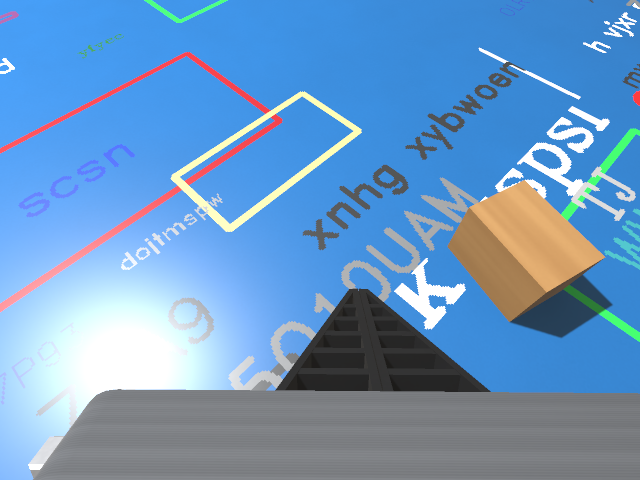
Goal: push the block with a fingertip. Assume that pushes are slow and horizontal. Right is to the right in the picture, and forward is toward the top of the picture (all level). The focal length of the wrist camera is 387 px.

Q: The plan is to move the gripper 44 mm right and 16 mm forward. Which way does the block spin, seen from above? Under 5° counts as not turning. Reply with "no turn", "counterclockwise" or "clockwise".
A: no turn

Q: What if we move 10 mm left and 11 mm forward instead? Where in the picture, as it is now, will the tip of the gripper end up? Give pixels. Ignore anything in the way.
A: [321, 271]
